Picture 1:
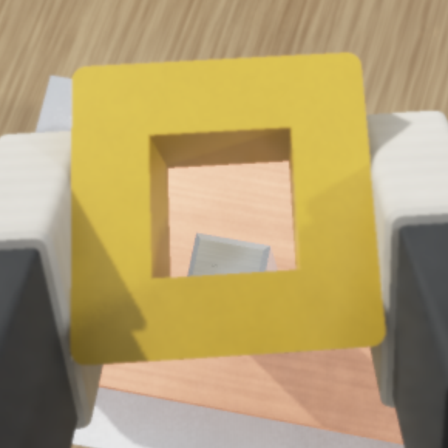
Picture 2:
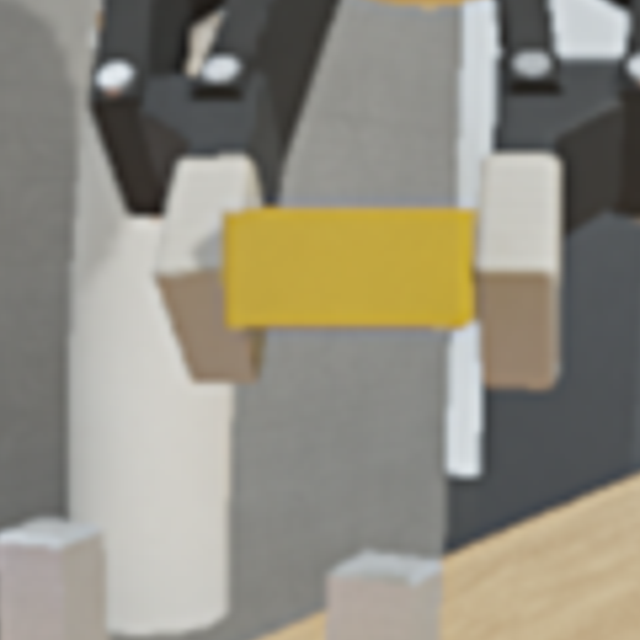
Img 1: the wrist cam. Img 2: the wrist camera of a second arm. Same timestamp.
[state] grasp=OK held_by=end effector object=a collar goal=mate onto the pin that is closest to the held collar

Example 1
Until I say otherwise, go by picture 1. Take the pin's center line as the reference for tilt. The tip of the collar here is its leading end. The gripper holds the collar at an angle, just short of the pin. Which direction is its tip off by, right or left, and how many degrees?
Left, 2 degrees
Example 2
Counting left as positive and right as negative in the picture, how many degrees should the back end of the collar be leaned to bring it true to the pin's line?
2°
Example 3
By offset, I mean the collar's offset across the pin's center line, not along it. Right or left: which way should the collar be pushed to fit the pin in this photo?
It should be pushed to the left.
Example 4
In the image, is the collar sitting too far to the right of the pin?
Yes
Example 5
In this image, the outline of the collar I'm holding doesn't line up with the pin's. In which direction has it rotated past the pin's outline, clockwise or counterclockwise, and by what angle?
Counterclockwise, 14°.
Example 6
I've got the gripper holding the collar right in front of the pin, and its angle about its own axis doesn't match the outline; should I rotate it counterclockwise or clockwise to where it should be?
Rotate it 14° clockwise.
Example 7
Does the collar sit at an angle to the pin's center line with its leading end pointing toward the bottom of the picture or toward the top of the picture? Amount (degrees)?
0°
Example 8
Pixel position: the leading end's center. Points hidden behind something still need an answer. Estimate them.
(231, 224)
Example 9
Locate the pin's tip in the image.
(225, 276)
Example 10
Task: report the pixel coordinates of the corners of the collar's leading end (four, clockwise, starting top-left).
(102, 109), (347, 96), (369, 347), (103, 364)
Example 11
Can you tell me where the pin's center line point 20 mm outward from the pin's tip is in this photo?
(210, 261)
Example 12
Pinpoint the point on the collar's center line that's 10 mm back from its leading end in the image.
(225, 208)
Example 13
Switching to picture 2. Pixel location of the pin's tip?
(386, 563)
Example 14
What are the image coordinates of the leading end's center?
(361, 320)
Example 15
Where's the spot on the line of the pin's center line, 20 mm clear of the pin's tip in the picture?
(391, 415)
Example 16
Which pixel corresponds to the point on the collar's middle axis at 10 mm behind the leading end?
(360, 242)
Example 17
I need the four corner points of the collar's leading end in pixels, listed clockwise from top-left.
(220, 329), (271, 313), (484, 314), (468, 329)
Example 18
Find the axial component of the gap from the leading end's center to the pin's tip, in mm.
32.6 mm
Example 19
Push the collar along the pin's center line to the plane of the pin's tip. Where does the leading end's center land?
(354, 566)
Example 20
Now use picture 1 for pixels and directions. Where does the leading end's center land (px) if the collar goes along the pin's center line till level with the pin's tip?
(249, 257)
